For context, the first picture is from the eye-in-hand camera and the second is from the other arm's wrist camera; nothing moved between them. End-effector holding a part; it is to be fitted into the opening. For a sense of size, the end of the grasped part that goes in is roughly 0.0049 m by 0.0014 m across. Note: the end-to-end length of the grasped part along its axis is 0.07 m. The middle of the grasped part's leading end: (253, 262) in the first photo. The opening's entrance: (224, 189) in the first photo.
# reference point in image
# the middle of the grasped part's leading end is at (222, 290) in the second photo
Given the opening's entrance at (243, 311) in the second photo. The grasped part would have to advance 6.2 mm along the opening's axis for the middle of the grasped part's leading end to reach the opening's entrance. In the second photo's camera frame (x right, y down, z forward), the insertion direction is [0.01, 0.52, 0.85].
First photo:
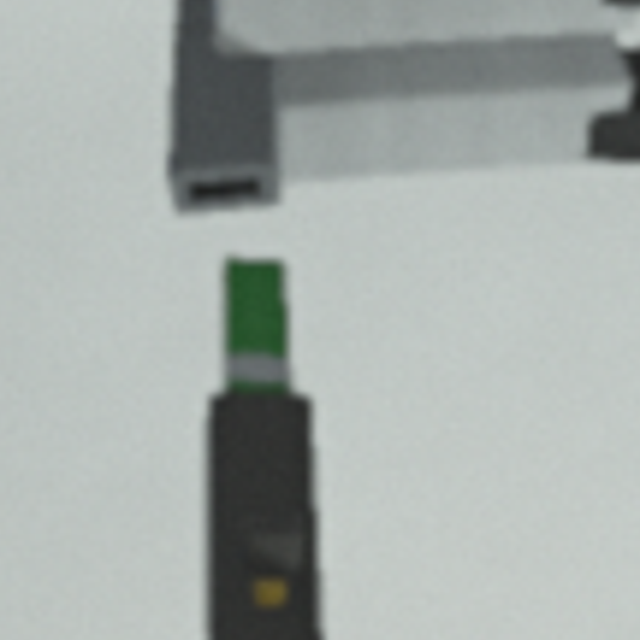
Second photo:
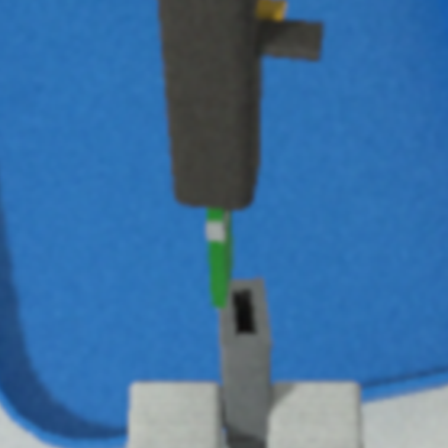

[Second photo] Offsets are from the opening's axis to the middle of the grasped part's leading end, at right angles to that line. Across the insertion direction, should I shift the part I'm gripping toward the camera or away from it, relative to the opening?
I should shift it away from the camera.

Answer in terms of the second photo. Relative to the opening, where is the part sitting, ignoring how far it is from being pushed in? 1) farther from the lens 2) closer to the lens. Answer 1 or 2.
2

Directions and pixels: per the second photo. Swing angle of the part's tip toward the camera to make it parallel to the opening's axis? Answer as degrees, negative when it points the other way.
1

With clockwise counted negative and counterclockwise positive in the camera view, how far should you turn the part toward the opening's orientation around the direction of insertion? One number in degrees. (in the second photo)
+13°

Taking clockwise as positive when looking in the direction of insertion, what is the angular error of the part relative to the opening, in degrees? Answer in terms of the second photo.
13°
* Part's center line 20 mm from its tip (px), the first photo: (259, 466)
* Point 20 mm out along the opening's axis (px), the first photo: (220, 382)
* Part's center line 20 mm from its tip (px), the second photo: (216, 139)
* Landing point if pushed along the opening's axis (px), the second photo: (224, 329)
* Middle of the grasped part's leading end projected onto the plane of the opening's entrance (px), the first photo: (253, 206)

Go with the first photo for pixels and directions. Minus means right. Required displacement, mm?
2 mm

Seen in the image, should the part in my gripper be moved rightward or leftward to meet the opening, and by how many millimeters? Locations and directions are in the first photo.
Leftward, 2 mm

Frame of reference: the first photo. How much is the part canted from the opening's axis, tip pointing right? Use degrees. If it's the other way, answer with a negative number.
-1
